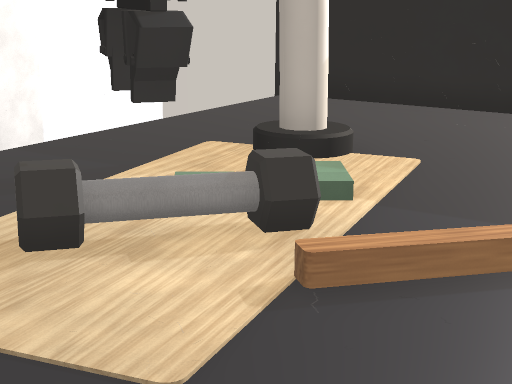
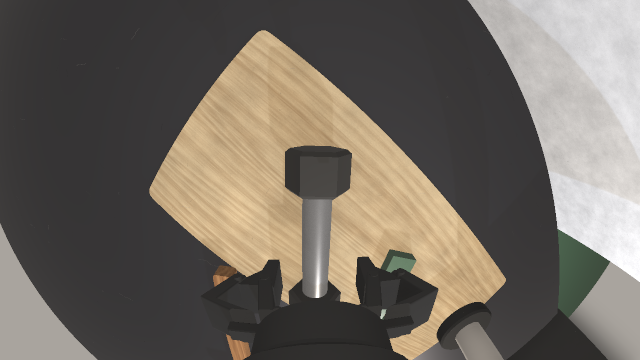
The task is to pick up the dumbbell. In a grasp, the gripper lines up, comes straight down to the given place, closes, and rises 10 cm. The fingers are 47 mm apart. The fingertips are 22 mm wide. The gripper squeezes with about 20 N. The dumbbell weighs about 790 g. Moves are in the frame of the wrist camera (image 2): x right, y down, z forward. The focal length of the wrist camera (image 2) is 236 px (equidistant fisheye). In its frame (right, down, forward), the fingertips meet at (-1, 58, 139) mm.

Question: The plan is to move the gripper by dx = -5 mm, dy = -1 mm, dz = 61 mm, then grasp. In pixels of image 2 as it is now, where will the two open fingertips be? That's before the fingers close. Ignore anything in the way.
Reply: (286, 246) and (340, 244)

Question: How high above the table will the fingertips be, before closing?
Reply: 21 mm

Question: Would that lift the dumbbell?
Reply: Yes
